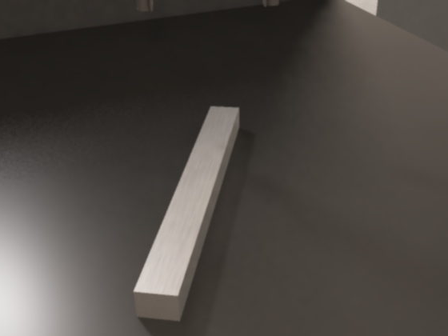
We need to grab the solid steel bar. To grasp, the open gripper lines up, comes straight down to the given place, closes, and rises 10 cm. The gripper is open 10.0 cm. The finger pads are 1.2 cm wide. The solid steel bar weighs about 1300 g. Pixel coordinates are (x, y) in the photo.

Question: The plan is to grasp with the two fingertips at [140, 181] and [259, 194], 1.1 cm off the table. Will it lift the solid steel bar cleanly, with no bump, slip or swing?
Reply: Yes
